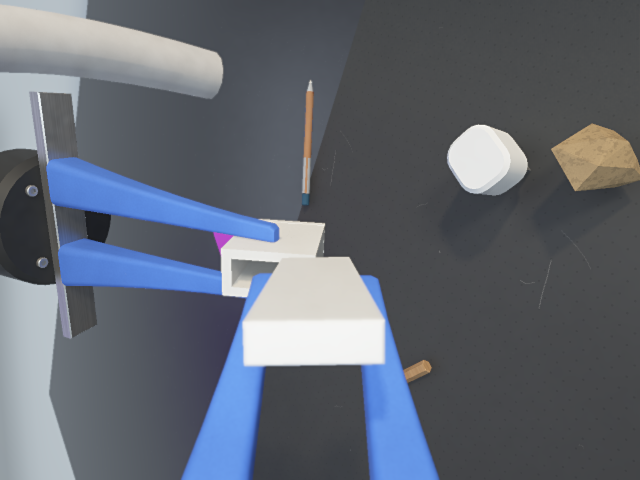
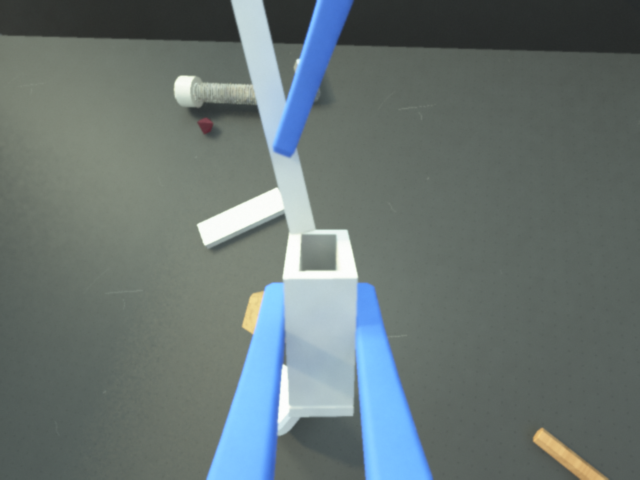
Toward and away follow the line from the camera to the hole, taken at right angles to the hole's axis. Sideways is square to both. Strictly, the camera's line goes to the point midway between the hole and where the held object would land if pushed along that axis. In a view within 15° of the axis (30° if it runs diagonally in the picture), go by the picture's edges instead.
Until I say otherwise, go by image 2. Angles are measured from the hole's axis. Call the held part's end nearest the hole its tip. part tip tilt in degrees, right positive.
12
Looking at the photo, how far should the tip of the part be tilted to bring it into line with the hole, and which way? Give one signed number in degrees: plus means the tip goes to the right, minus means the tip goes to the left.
-12°
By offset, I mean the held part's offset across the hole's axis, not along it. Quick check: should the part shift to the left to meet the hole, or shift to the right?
It should shift to the right.
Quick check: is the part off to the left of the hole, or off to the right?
It's off to the left.
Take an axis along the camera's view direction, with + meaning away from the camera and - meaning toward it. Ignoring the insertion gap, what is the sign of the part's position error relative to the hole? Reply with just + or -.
+
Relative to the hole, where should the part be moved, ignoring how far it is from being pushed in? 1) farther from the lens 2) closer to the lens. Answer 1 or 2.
2
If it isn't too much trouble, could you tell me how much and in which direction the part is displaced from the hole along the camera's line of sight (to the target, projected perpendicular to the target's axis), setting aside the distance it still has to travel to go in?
17.8 mm away from the camera
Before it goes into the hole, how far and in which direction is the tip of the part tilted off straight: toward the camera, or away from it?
5° toward the camera
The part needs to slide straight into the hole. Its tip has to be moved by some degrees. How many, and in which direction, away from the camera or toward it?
5 degrees, away from the camera.
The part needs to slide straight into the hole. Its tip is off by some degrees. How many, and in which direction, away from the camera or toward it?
5 degrees, toward the camera.
